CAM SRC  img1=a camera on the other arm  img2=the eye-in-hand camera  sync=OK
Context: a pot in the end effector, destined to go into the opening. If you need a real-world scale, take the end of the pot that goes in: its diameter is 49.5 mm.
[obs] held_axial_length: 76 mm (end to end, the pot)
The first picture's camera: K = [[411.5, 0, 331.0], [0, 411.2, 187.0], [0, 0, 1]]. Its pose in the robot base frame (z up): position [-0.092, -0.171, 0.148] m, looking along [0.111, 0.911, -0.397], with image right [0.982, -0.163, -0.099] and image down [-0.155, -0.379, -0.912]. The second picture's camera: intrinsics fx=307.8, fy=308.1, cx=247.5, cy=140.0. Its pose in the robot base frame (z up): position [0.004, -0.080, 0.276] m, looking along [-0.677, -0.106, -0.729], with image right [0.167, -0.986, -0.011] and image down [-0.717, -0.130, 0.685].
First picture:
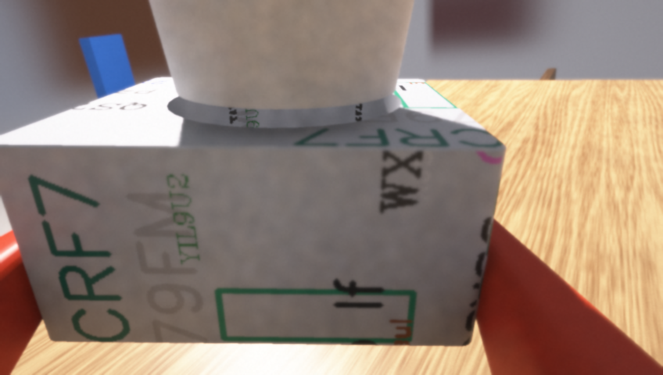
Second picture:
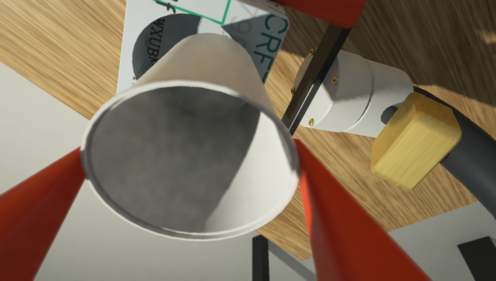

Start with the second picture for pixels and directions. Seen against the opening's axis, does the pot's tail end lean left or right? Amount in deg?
0°
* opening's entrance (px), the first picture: [287, 98]
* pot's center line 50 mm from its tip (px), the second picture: [200, 133]
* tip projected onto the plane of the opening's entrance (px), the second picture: [211, 74]
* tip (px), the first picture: [288, 86]
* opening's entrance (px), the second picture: [188, 70]
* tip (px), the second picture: [210, 78]
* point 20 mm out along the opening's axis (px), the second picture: [183, 87]
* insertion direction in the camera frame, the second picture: [-0.02, -0.61, 0.79]
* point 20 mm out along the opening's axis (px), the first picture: [284, 17]
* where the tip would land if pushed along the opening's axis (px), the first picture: [289, 108]
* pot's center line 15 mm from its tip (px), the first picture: [286, 16]
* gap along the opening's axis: 0.53 cm

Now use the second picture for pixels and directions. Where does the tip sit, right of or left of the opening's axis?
right

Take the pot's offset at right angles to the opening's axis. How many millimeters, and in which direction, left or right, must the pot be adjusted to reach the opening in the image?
12.5 mm, left
